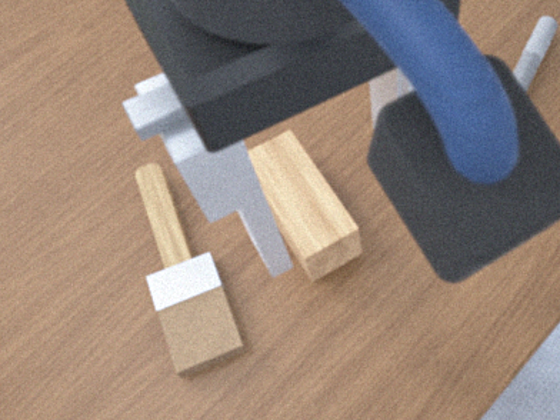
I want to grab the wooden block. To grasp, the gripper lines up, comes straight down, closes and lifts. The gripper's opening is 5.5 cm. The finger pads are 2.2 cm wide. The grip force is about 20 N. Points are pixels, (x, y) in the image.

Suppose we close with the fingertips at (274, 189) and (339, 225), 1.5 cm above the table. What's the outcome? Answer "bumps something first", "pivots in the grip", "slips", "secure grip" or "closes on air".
bumps something first
